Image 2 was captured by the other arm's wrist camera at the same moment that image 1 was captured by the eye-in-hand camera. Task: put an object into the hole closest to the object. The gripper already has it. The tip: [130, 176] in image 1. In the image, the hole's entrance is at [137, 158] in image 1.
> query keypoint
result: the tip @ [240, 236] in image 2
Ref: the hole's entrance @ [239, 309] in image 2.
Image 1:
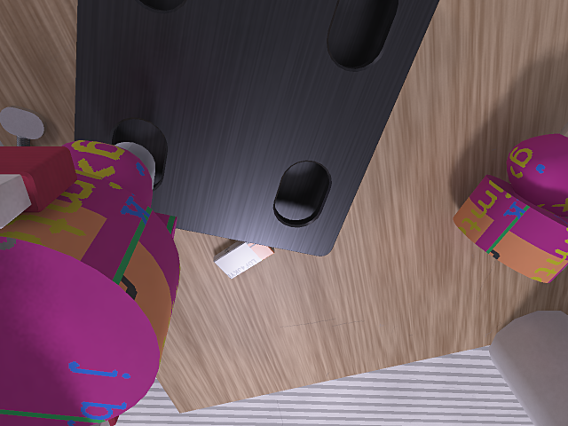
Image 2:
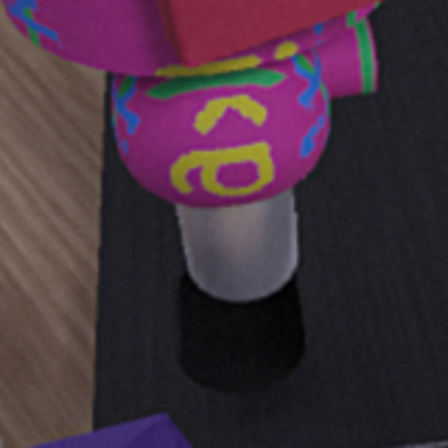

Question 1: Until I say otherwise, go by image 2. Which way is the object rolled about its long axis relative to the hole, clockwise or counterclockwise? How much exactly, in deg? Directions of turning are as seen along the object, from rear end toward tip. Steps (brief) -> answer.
Across its tip, its midline runs from [189, 242] to [291, 229]
Matched to the hole, that would run from [189, 242] to [291, 229]
So it's rolled about 0°
Answer: 0°
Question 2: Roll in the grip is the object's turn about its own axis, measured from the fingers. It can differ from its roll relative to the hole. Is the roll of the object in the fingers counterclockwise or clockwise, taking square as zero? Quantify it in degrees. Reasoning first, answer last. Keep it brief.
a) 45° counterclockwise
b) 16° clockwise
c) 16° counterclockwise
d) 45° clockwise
Across its tip, its midline runs from [189, 242] to [291, 229]
Square in the fingers, that would run from [192, 252] to [288, 220]
So it's rolled about 16° clockwise
Answer: b
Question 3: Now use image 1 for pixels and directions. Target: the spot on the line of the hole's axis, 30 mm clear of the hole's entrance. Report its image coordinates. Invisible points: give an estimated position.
[117, 186]
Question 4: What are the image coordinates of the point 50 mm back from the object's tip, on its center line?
[85, 246]
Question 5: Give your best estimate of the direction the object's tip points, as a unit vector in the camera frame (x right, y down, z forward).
[-0.07, -0.50, 0.86]
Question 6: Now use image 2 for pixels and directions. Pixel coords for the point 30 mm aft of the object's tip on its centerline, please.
[222, 105]
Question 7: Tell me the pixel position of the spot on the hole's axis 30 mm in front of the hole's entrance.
[222, 195]
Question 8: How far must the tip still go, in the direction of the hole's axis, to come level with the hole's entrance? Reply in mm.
19.5 mm
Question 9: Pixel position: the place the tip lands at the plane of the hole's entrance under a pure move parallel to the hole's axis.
[250, 308]
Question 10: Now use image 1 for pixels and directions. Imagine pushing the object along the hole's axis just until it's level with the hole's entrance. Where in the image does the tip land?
[142, 159]
